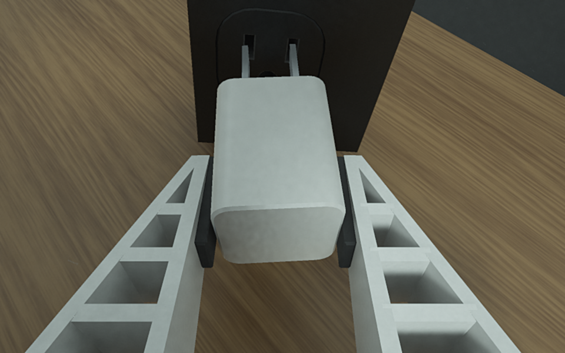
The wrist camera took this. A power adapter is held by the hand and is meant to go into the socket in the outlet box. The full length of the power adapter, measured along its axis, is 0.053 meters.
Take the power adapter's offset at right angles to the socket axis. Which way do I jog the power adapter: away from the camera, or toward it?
away

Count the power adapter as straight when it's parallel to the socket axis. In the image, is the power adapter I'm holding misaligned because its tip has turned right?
No

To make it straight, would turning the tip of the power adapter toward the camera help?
No

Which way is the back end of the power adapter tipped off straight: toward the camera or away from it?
The back end is tipped away from the camera.

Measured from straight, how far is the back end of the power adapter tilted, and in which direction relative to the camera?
5°, away from the camera

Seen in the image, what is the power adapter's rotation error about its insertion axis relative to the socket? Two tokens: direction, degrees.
anticlockwise 6

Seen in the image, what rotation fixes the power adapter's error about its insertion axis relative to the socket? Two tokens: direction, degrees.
clockwise 6
